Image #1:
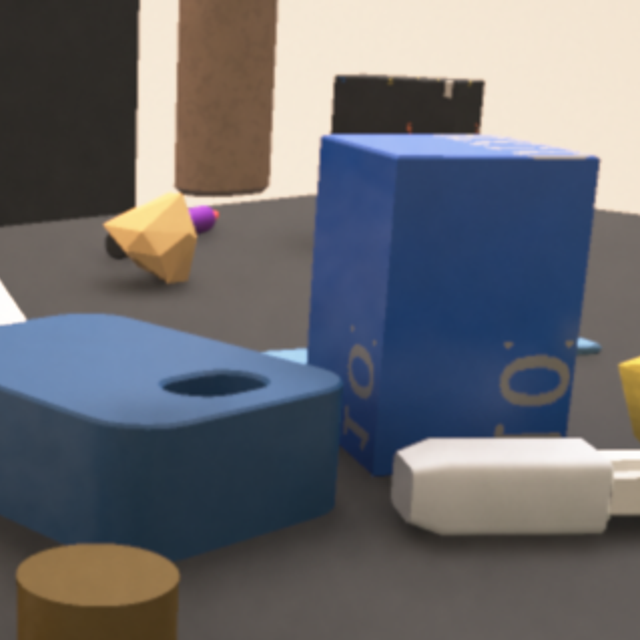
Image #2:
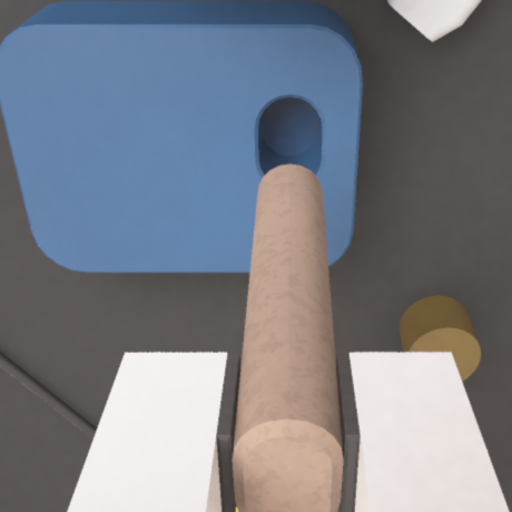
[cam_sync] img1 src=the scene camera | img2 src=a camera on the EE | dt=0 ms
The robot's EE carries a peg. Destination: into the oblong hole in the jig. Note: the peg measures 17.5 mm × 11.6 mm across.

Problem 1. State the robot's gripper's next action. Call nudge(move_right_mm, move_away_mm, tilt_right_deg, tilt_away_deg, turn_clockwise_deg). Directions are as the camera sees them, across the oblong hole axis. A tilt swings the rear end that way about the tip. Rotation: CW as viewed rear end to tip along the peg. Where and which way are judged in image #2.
nudge(0.1, 0.0, 0, 0, 0)
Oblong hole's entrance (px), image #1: [214, 382]
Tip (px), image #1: [222, 193]
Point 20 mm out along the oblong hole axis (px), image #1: [219, 267]
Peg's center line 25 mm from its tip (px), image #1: [227, 34]
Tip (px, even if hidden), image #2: [290, 209]
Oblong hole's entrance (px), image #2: [290, 145]
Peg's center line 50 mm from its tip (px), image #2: [288, 377]
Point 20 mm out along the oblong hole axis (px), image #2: [290, 182]
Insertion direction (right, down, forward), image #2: [0.00, -0.63, 0.77]
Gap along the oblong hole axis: 3.23 cm
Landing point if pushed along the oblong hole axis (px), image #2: [289, 145]
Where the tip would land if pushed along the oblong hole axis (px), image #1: [214, 382]
